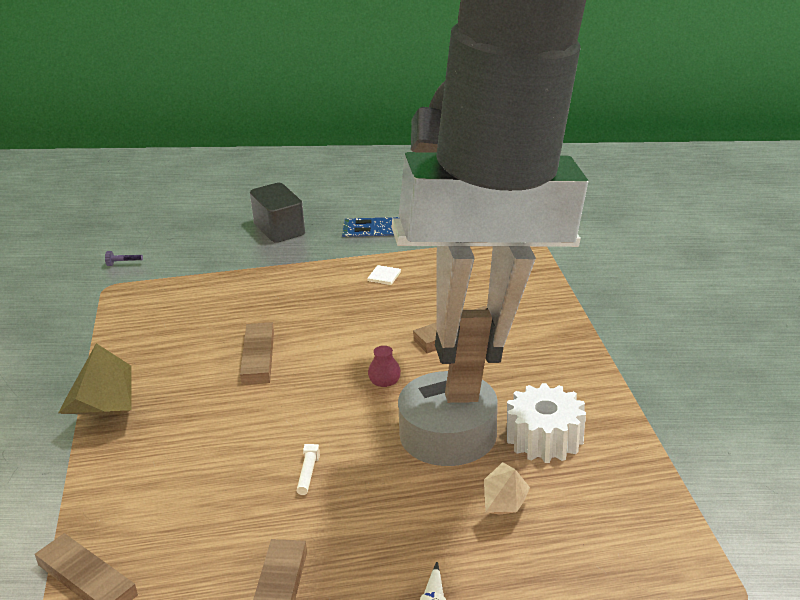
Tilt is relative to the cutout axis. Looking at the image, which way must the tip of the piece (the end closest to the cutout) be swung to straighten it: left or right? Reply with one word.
right

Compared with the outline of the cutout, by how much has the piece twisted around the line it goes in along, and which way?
Clockwise, 12°.

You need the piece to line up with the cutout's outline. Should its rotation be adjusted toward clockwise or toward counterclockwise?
It should be adjusted toward counterclockwise.

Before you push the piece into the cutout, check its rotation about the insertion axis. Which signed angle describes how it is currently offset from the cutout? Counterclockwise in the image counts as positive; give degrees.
-12°

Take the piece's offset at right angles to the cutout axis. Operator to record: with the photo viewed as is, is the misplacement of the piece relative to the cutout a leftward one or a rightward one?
Rightward

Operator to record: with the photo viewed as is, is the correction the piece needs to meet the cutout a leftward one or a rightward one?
Leftward

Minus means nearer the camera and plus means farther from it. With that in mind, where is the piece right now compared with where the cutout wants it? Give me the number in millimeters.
-13.0 mm

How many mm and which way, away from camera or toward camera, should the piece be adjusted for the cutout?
13.0 mm away from the camera.
